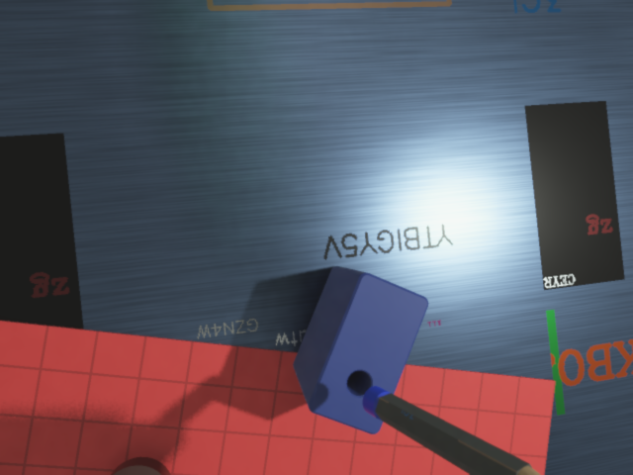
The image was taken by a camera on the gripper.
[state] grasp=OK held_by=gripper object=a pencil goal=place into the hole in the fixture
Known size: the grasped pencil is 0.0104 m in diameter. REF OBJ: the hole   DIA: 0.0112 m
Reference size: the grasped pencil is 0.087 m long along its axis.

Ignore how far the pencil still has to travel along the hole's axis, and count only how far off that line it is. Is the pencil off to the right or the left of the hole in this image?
The left
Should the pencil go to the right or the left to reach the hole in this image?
The right
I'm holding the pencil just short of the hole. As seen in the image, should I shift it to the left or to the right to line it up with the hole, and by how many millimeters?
To the right, 1.7 mm
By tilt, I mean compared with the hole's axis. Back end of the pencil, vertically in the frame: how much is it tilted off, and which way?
2°, down
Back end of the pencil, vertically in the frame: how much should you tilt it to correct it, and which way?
2°, up
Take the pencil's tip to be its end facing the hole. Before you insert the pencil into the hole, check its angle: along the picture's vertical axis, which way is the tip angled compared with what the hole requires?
Up
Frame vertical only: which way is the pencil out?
Toward the top
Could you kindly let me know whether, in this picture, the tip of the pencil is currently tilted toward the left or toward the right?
The tip is tilted toward the left.
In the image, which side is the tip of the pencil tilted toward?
Left
